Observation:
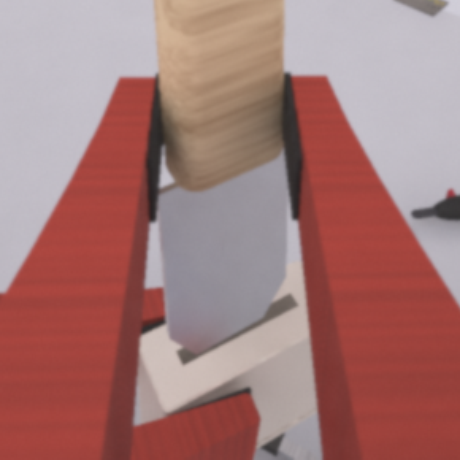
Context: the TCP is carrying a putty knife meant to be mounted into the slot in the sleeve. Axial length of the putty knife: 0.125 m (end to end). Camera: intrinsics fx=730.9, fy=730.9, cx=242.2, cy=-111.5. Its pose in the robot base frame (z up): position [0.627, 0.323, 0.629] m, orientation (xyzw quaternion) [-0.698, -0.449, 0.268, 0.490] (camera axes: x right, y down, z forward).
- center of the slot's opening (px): (239, 327)
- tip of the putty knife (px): (229, 334)
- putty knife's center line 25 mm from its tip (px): (226, 234)
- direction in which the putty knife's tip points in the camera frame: [0.01, 0.92, 0.40]
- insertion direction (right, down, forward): [-0.02, 0.91, 0.42]
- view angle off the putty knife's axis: 35°
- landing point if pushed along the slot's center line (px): (229, 361)
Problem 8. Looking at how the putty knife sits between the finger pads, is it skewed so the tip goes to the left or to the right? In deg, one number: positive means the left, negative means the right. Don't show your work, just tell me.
-2
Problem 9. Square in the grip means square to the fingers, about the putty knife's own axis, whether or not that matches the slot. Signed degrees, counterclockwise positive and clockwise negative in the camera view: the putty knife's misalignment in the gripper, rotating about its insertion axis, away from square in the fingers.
28°
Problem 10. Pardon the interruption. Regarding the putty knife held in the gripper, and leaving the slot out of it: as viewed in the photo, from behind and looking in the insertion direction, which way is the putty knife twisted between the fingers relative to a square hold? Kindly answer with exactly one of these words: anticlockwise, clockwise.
anticlockwise
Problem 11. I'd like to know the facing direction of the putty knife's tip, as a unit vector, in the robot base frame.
[0.01, 0.08, -1.00]
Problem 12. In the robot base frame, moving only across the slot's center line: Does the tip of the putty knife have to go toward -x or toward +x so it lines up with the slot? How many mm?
5 mm -x
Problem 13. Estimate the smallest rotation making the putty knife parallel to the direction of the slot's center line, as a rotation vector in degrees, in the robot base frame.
[-1, 2, 0]
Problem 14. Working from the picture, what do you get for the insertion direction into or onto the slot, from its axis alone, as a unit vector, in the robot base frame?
[-0.02, 0.06, -1.00]
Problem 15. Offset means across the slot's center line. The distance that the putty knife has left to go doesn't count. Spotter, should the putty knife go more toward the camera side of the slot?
No
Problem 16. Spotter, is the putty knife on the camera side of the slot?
Yes
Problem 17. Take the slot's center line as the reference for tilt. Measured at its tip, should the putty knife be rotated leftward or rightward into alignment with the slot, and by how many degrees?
Leftward, 2°
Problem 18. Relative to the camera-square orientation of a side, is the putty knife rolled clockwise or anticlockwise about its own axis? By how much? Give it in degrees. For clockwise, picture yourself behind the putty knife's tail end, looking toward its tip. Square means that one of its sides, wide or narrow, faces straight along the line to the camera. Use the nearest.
28° anticlockwise
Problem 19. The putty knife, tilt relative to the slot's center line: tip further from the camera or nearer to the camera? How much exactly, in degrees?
1° nearer
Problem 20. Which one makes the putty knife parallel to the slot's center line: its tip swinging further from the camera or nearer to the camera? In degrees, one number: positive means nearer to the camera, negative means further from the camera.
-1
